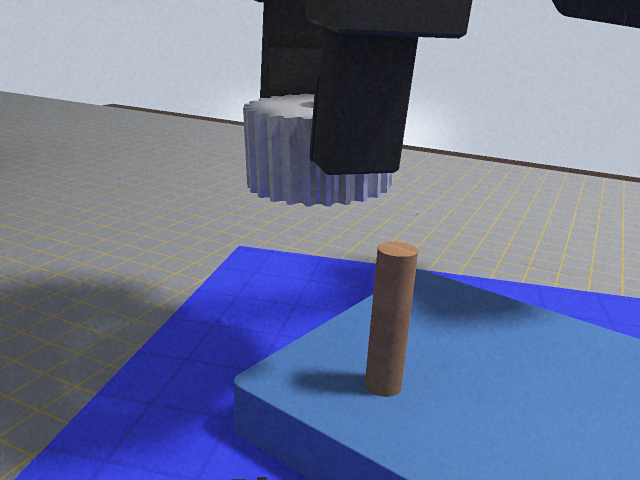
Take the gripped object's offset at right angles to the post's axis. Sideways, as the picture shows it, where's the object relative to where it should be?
Too far left
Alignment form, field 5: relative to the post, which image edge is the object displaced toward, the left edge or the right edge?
Left edge
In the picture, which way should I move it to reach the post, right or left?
right
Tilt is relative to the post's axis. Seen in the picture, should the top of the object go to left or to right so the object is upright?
right
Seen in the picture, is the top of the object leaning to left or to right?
left
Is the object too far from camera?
Yes
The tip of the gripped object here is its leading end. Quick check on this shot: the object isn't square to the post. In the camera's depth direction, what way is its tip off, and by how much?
Away from the camera, 2°
